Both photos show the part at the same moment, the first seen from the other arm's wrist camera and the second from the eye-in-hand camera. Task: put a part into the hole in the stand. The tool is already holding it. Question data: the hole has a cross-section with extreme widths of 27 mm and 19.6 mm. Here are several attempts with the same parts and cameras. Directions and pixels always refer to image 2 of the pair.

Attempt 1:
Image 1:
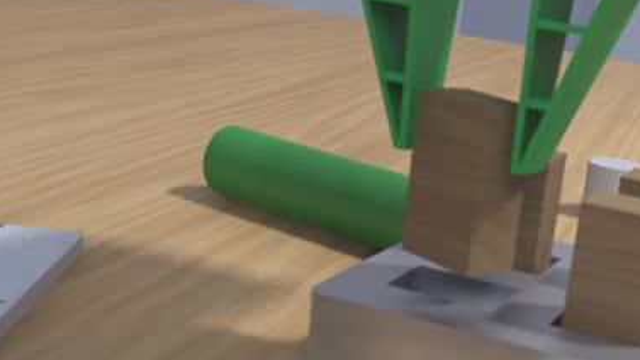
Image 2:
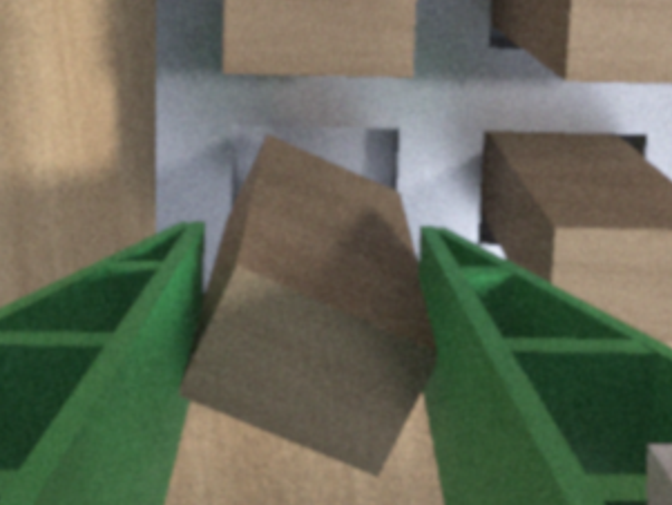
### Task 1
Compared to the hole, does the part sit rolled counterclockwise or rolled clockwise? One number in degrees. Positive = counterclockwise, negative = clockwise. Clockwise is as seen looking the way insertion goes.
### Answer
-23
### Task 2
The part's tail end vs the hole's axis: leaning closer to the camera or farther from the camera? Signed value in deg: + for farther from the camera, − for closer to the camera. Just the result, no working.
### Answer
0
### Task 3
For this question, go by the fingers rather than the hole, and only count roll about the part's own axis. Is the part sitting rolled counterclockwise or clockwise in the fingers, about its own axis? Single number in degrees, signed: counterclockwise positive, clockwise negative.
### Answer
-23
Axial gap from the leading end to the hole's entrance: 7 mm

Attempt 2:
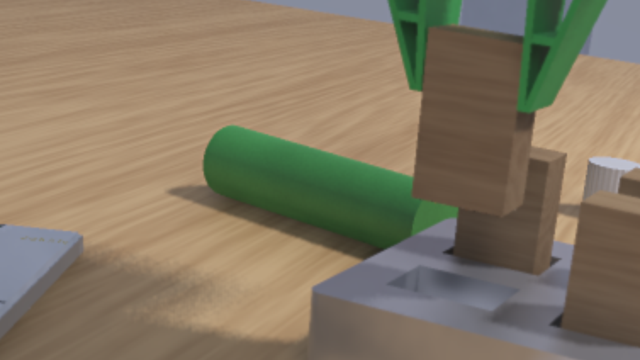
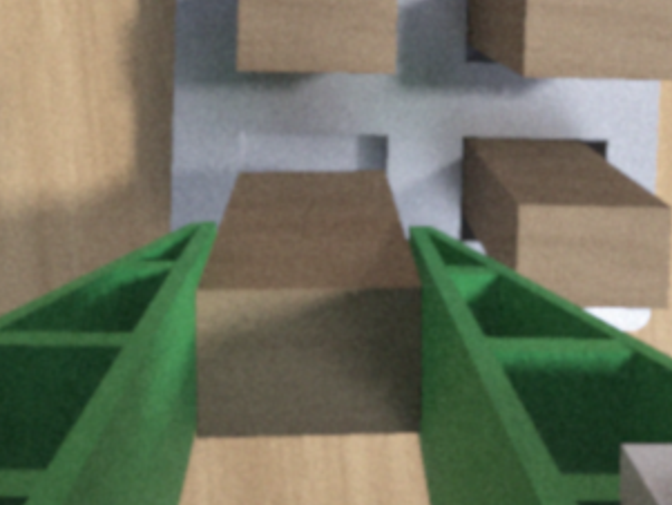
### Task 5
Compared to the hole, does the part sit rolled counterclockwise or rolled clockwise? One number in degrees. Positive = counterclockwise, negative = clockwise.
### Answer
2
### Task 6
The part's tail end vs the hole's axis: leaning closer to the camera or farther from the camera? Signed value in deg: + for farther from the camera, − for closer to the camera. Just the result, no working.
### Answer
0
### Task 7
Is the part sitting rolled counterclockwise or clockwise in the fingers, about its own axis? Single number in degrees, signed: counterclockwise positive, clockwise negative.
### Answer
2
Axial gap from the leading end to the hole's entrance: 21 mm

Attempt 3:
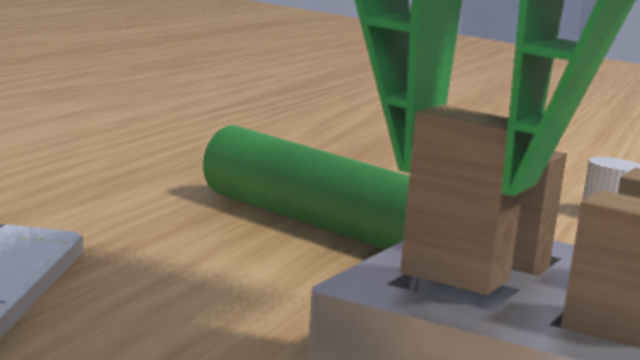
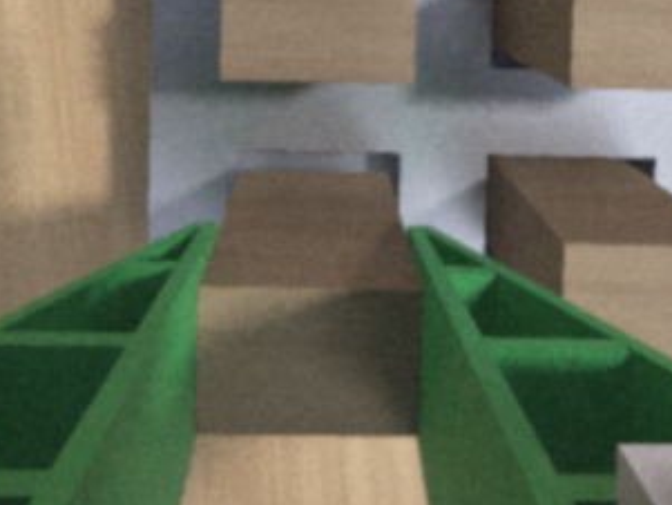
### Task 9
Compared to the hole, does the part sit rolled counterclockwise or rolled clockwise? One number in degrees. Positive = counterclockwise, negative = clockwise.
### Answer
0
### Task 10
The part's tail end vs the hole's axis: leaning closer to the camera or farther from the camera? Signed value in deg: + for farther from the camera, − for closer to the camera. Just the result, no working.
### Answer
0
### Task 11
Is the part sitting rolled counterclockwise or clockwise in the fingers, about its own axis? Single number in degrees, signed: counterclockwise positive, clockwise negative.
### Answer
0
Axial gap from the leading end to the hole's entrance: 3 mm
